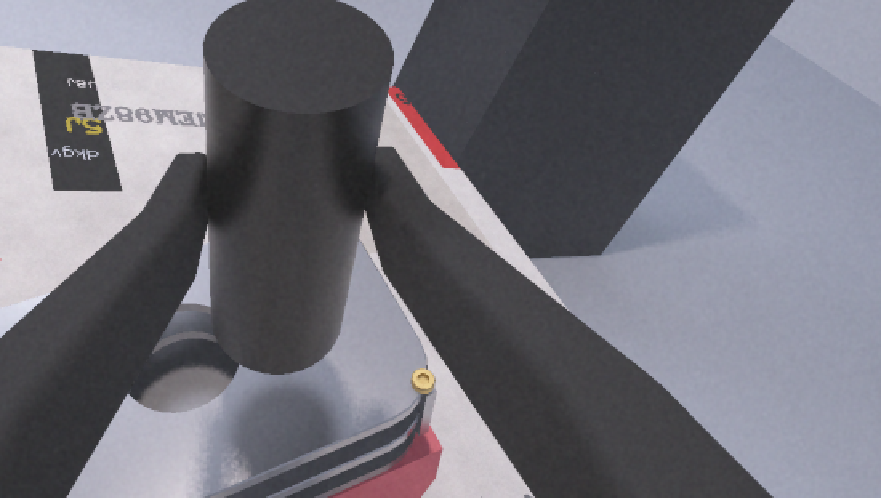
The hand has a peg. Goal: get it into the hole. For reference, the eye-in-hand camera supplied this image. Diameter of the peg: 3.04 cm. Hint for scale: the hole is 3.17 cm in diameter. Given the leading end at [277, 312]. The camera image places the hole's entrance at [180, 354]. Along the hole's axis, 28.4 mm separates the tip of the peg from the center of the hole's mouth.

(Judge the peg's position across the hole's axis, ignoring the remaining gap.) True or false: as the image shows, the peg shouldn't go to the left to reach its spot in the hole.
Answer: False

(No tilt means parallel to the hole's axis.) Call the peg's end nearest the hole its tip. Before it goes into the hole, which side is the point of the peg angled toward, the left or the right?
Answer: It's angled toward the left.

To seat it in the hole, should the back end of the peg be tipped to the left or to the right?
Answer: left

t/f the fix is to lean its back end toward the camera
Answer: false

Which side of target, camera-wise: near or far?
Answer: Near.

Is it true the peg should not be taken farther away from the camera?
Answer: No

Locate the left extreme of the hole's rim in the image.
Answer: [119, 365]

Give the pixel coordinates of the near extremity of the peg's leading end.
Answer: [288, 373]

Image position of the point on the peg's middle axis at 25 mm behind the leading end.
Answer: [282, 247]

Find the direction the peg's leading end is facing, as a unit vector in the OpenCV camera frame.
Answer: [-0.09, 0.73, 0.68]

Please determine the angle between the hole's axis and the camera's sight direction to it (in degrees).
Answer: 32

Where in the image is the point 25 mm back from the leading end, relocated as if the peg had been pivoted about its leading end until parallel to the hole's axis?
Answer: [273, 242]

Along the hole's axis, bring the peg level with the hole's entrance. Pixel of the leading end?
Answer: [280, 377]
